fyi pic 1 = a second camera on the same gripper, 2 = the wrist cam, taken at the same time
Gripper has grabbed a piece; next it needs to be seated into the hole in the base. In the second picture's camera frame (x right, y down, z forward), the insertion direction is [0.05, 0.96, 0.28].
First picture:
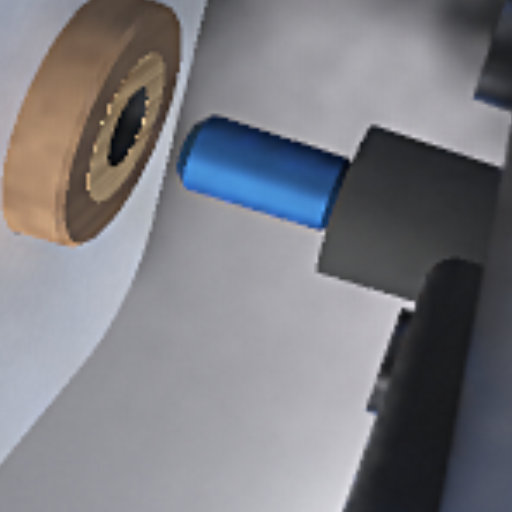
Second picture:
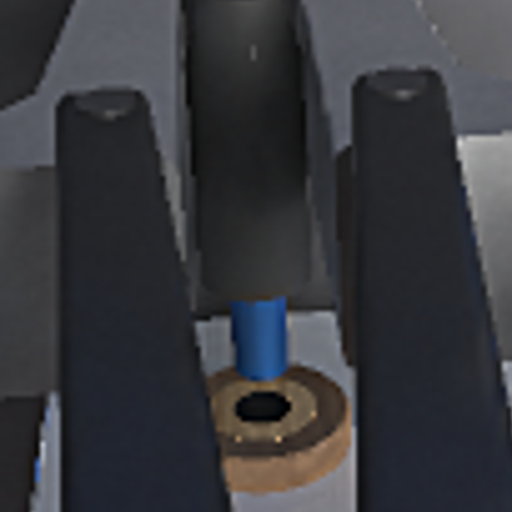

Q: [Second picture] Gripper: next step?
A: It's lined up and straight, so slide it straight in.
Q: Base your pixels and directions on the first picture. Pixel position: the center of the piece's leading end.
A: (189, 147)
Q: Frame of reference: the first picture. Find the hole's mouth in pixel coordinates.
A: (128, 126)
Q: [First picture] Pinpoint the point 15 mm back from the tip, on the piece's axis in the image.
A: (401, 215)
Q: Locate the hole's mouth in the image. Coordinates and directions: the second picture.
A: (262, 407)
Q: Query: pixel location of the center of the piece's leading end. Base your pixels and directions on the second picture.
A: (261, 371)
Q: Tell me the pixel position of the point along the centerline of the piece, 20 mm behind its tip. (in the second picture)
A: (251, 188)
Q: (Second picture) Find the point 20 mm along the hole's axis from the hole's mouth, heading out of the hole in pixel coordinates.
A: (251, 227)
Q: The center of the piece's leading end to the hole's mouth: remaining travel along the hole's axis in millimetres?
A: 4.1 mm
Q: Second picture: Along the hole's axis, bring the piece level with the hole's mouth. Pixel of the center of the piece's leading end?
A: (264, 407)
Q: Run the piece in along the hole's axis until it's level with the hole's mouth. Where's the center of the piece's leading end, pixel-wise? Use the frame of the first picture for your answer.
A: (127, 128)
